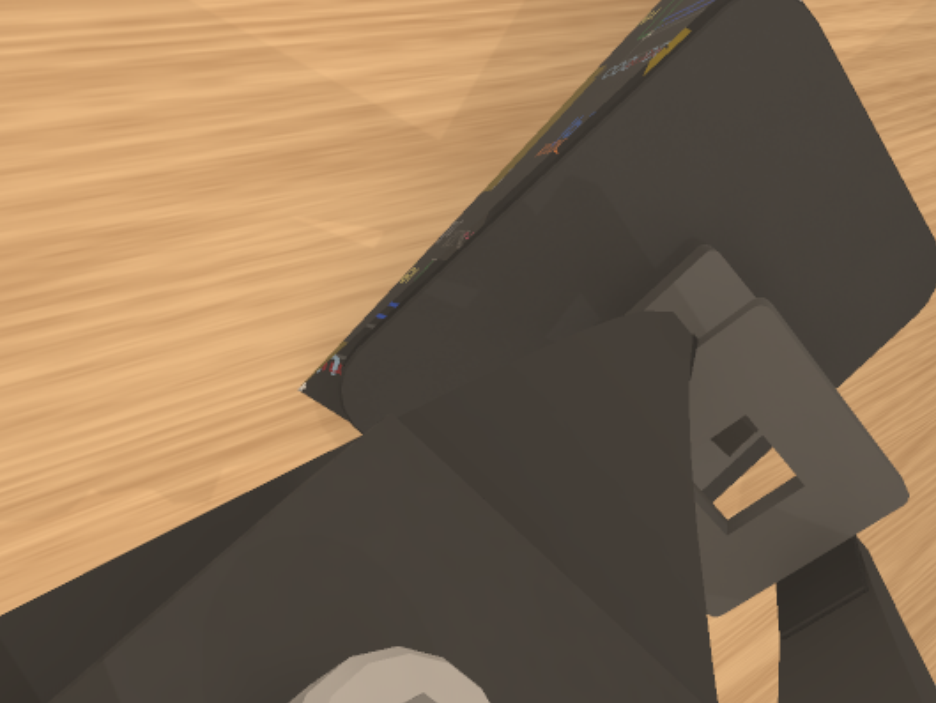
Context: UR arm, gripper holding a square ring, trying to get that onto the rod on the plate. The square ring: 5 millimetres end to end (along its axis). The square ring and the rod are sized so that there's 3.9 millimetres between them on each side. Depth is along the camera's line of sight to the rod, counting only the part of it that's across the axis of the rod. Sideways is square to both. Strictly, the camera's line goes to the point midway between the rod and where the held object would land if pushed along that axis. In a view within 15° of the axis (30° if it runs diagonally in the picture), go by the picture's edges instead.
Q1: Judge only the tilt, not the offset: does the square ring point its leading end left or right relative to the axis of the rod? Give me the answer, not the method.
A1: Right

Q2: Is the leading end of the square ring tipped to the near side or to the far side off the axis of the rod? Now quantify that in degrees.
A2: Far side, 16°

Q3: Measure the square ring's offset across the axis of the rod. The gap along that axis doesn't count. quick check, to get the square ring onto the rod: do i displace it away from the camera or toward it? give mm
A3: away from the camera, 3.3 mm

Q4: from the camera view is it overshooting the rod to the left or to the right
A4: to the left

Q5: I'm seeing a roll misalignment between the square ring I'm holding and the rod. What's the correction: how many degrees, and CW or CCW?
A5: 2° CCW

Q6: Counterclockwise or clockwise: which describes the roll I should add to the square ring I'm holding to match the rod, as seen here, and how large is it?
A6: Counterclockwise, 2°.

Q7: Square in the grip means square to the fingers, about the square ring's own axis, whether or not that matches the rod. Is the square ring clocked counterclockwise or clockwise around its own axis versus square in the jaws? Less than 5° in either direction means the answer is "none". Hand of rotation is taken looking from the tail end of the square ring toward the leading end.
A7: none
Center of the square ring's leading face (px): x=736, y=463
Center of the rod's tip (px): x=735, y=434
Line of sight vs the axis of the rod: 37°
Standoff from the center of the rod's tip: 10.6 mm
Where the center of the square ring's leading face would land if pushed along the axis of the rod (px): x=714, y=431
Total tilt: 22°
